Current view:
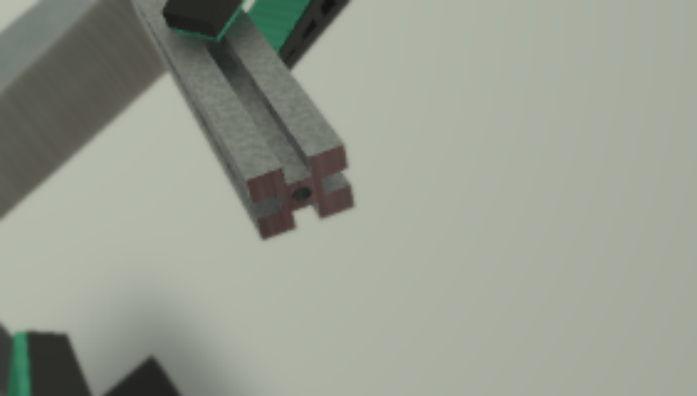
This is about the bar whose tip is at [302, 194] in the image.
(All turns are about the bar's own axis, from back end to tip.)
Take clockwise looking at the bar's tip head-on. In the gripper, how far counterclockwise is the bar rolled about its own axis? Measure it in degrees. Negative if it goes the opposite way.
-6
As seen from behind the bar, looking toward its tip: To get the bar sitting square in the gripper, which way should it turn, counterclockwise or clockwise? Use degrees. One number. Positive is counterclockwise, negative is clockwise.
-6
